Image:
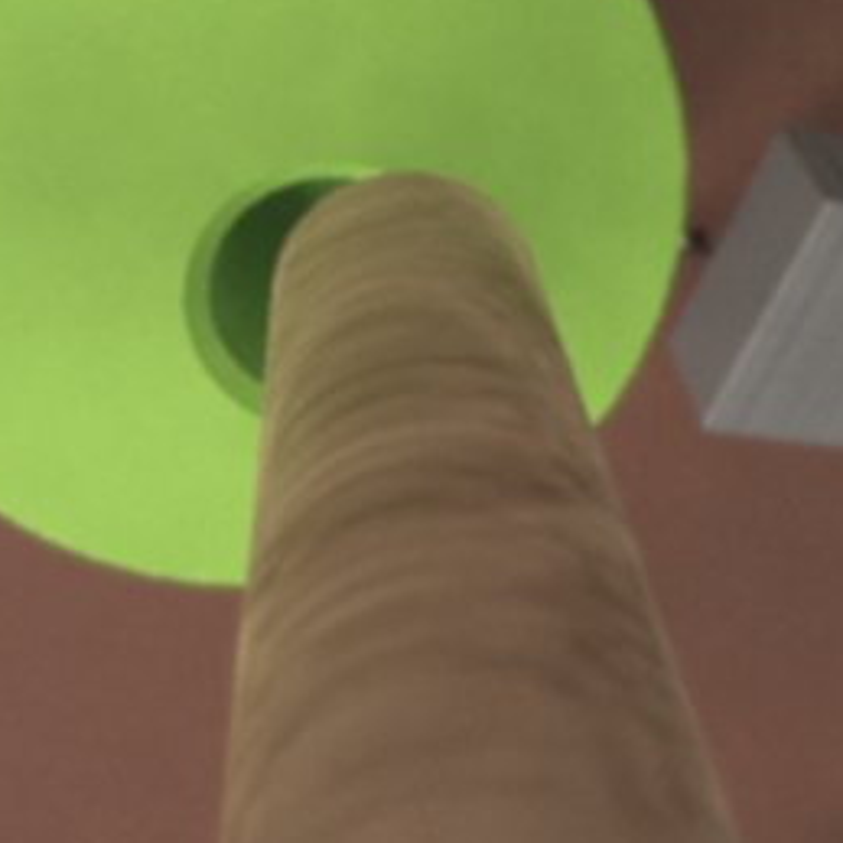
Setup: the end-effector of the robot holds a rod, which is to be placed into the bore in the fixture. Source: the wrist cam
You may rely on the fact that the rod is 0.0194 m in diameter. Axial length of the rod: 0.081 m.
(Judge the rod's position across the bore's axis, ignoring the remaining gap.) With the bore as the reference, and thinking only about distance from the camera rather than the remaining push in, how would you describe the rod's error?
Closer to the camera than the target
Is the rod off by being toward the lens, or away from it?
Toward the lens, 4 mm.
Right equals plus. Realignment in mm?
-6 mm
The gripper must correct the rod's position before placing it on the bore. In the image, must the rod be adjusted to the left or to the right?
To the left
